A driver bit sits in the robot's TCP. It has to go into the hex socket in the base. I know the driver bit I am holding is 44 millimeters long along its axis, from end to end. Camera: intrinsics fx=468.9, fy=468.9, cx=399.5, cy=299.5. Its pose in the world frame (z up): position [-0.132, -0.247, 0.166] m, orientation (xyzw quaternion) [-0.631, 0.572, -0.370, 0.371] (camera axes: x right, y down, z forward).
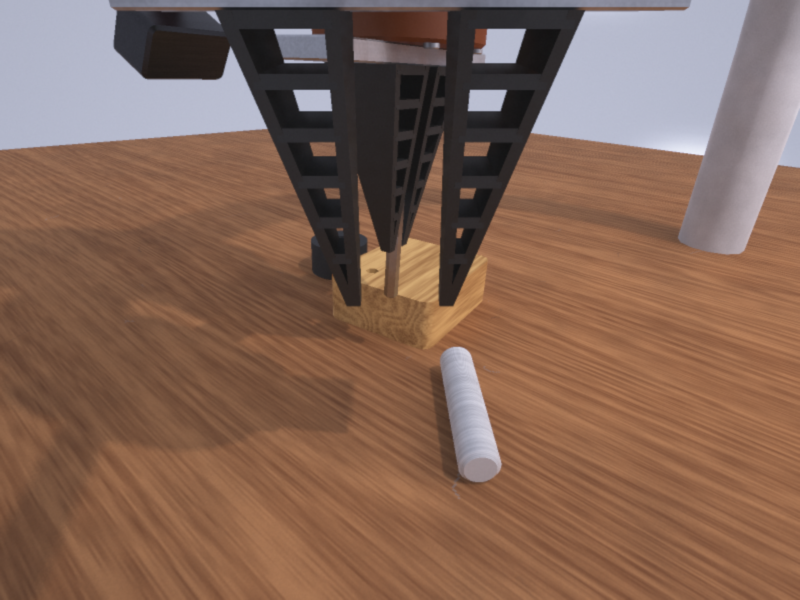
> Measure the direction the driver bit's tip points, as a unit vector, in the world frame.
[0.04, 0.03, -1.00]
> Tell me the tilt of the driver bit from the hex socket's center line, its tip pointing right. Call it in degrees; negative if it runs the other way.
-1
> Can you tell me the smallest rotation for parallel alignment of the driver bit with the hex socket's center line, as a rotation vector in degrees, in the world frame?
[-2, 2, 0]
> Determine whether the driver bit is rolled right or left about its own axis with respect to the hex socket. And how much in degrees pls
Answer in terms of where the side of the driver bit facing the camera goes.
Unclear from this view: somewhere between 24° left and 10° right. I'd look again from closer, or from another side.
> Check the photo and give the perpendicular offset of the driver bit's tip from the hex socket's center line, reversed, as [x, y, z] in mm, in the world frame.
[37.0, 12.7, 0.0]
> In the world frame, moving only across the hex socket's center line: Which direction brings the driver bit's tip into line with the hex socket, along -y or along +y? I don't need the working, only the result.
+y
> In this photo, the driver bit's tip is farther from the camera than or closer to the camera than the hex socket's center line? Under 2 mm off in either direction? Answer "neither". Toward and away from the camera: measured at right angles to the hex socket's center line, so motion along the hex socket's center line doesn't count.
Closer
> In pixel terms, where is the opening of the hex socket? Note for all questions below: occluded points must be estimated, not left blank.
[372, 270]
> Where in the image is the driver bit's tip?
[390, 295]
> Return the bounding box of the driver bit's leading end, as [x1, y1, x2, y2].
[384, 292, 397, 298]
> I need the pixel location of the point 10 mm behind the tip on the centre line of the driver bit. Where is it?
[392, 275]
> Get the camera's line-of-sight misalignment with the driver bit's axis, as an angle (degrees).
62
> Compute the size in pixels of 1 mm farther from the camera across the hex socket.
0.8
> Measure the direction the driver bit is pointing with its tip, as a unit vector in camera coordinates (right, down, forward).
[-0.07, 0.87, 0.48]
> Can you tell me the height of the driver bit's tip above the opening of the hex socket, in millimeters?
5
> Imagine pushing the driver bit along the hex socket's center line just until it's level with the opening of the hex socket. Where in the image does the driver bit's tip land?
[390, 305]
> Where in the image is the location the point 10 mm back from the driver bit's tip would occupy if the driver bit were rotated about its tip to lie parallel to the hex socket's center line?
[391, 274]
